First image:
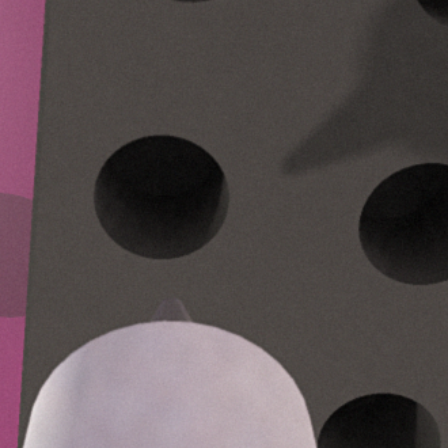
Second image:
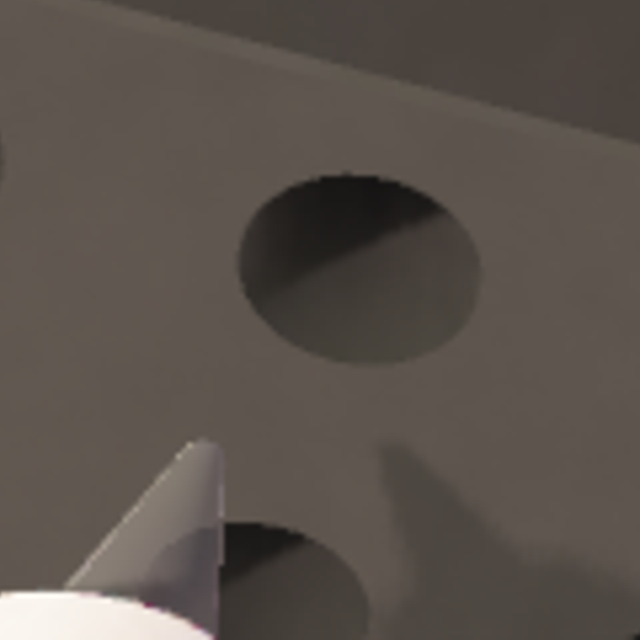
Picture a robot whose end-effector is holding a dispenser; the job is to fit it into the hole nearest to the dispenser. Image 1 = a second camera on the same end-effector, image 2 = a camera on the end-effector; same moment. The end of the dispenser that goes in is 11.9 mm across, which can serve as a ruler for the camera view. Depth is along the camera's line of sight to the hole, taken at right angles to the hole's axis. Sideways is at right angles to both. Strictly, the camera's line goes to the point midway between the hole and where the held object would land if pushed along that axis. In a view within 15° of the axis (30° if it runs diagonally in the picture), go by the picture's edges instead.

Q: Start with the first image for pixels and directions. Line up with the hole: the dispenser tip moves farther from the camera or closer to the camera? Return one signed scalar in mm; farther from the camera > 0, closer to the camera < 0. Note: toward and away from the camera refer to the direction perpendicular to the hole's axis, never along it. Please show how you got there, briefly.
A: The first image: leading end at x=171, y=308, hole at x=161, y=198
The second image: leading end at x=204, y=456, hole at x=360, y=271
Let g be the gap along the axis, d the offset away from the first image's camera, and s the offset to the right in the first image
s ≈ 1.4 mm
In the first image it looks 10.4 mm out along the axis: 0.41 g + 0.91 d - 0.02 s = 10.4
In the second image it looks 11.4 mm out along the axis: 0.69 g + 0.07 d + 0.72 s = 11.4
Solving: g = 14.6 mm, d = 4.9 mm
Answer: -4.9
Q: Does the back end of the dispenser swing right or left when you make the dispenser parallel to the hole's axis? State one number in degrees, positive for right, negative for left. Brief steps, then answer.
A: Leading end at x=171, y=308
10 mm back along its center line: x=170, y=373
If it were straight, that would be at x=170, y=371
The difference has a component of 0.7 px right
At about 11.76 px/mm, that's 0.7 / 11.76 = 0.1 mm
Its back end leans asin(0.1 / 10) = 1° that way, so its leading end points left
Answer: -1
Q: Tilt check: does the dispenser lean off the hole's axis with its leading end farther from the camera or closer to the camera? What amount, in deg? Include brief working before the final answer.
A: Leading end at x=171, y=308
10 mm back along its center line: x=170, y=373
If it were straight, that would be at x=170, y=371
The difference has a component of 1.9 px farther from the camera
At about 10.09 px/mm, that's 1.9 / 10.09 = 0.2 mm
Its back end leans asin(0.2 / 10) = 1° that way, so its leading end points closer to the camera
Answer: closer, 1 deg
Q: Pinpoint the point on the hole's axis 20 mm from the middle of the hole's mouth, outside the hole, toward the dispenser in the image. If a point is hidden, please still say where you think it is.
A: x=156, y=292
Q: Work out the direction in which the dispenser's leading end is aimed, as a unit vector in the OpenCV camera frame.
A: [0.00, -0.32, 0.95]
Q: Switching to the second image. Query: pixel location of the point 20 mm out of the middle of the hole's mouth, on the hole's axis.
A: x=268, y=536
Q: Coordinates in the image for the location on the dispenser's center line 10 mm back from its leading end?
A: x=141, y=607
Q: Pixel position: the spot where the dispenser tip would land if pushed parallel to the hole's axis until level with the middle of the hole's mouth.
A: x=276, y=273
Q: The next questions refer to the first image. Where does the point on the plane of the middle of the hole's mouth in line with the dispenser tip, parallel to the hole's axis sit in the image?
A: x=172, y=239
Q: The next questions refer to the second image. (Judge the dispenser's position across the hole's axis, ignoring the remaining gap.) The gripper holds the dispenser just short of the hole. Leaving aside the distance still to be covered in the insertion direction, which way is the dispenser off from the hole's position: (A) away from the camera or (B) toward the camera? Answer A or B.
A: A
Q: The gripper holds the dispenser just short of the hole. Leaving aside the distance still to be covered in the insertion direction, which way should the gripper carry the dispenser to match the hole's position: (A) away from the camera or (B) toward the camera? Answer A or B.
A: B
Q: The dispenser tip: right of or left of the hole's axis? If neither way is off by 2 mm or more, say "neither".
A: left
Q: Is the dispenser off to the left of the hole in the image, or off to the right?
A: It's off to the left.
